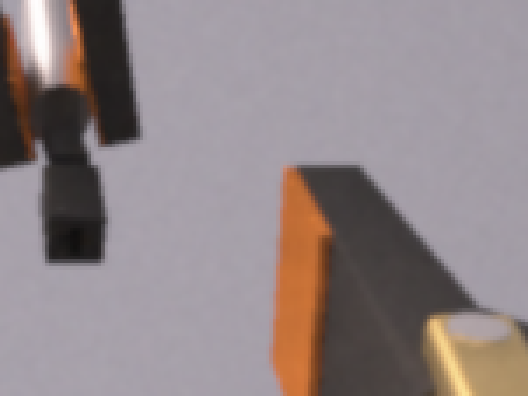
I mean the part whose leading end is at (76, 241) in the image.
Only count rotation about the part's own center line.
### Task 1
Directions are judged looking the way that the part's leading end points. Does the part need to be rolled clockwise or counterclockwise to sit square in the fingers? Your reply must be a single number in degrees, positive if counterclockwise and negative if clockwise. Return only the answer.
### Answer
-15.5

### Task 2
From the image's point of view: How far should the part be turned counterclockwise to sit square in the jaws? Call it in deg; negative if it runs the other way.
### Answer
15.5

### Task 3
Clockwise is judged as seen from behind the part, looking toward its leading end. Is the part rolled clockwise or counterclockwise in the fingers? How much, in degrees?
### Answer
15.5° counterclockwise

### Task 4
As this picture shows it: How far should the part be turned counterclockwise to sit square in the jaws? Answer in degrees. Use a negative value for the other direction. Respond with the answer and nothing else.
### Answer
15.5
